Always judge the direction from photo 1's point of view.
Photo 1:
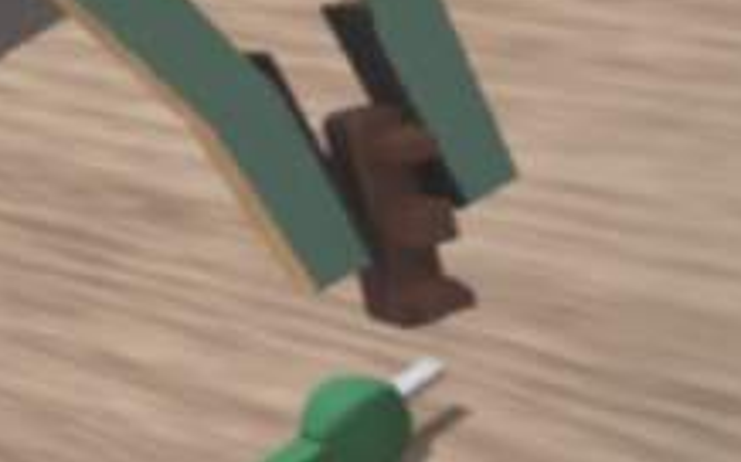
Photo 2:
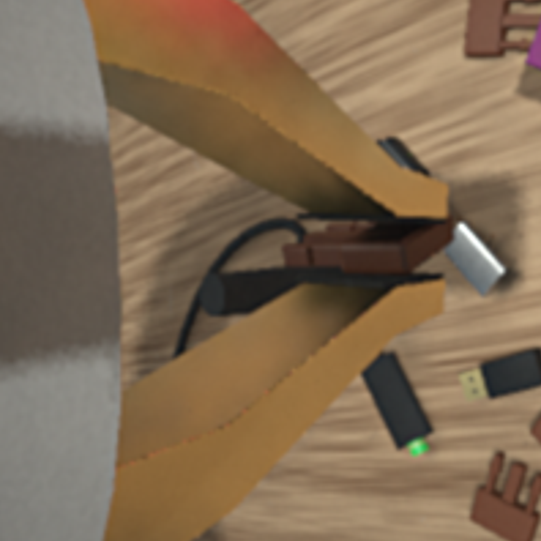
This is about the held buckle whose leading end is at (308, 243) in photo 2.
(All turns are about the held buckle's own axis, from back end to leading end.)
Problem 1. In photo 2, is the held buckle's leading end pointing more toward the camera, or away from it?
Away

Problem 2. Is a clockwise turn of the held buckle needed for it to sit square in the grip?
No
